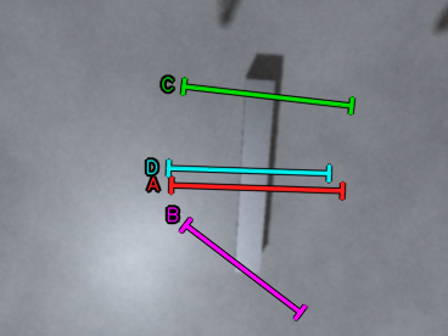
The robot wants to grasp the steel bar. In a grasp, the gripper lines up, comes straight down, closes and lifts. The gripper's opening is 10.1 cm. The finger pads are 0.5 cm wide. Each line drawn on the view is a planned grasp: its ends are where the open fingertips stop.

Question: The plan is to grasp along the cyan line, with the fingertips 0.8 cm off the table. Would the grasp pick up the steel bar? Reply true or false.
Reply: true
